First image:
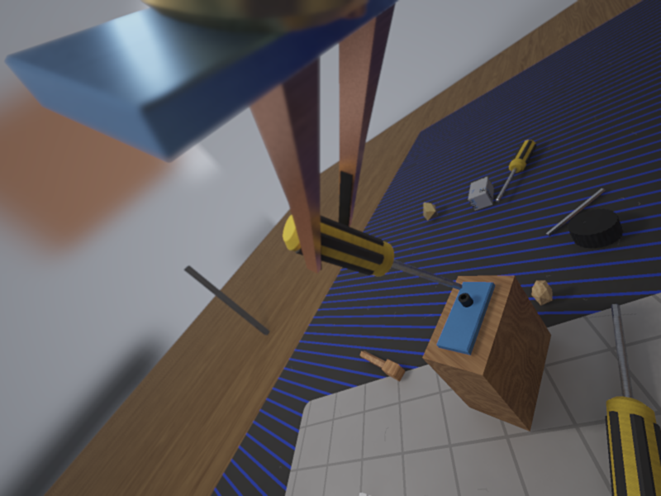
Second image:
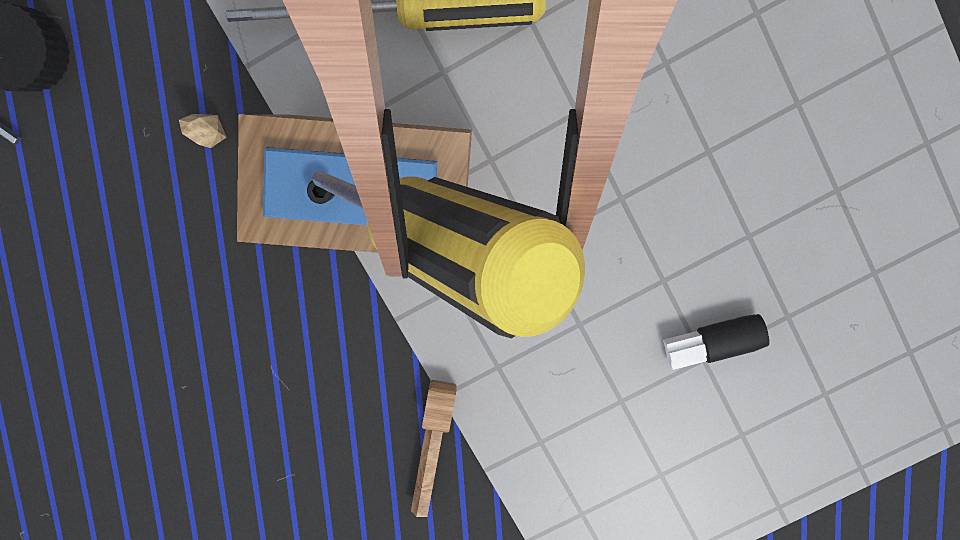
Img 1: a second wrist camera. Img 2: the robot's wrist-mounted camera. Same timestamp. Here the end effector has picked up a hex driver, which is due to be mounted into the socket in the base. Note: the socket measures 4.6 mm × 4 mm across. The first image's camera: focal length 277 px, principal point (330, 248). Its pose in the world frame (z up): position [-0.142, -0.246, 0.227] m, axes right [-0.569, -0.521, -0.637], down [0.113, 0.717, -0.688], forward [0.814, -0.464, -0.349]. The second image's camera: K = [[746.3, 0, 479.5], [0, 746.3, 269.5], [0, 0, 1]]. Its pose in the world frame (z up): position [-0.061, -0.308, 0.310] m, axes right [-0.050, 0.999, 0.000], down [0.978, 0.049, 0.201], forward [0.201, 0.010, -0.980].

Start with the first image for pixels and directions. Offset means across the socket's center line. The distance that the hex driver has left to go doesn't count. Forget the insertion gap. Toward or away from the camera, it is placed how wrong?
Too much toward the camera

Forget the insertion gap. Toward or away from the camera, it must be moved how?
Away from the camera
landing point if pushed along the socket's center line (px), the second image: (328, 174)
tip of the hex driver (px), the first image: (459, 286)
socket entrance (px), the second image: (319, 191)

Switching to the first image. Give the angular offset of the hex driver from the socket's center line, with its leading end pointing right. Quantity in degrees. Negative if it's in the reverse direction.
20

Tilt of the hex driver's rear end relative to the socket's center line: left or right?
left
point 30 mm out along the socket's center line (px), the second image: (295, 202)
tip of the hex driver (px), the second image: (318, 178)

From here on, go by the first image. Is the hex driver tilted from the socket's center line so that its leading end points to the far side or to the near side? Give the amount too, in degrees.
far side, 19°
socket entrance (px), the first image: (463, 297)
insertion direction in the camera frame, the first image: [0.64, 0.69, 0.35]
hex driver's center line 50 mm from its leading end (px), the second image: (378, 205)
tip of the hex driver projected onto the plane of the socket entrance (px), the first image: (469, 300)
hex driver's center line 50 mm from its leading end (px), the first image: (406, 268)
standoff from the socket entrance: 14.3 mm
